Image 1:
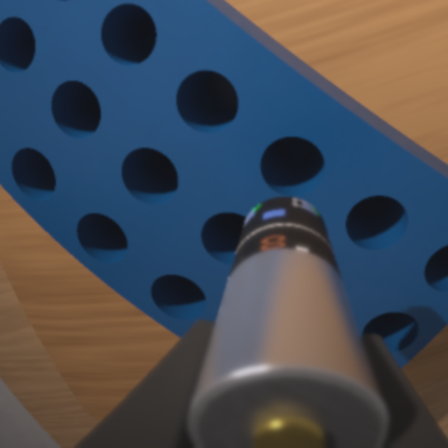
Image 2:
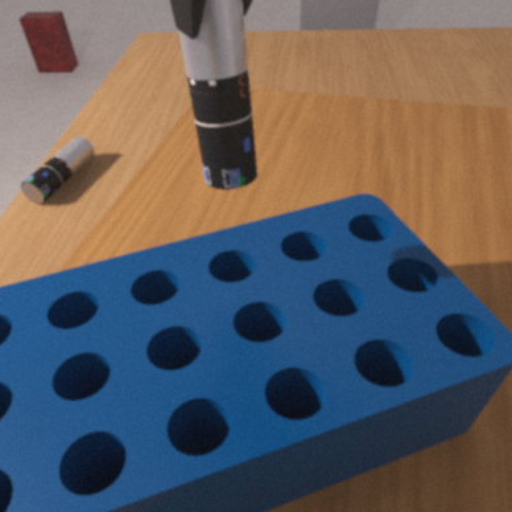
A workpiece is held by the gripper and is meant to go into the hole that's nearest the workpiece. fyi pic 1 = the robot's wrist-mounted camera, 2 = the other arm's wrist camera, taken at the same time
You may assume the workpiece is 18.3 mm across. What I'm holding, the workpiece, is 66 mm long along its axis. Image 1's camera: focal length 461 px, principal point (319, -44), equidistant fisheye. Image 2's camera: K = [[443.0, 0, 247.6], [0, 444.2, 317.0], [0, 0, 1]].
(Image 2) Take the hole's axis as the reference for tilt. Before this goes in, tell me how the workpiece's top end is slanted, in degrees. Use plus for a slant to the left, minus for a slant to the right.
+3°
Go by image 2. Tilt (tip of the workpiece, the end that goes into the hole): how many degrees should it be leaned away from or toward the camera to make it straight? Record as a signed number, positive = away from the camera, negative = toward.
7°
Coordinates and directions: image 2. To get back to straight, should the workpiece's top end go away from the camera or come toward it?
Toward
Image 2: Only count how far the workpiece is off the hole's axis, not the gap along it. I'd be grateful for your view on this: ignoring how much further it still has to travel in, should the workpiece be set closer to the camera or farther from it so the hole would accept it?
farther
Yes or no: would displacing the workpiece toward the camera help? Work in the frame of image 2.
No
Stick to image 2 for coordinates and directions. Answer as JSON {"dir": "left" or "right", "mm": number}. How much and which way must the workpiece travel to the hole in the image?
{"dir": "left", "mm": 3}
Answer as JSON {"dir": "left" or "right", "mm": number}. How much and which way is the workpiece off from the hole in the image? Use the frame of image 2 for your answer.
{"dir": "right", "mm": 3}
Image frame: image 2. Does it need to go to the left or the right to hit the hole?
left
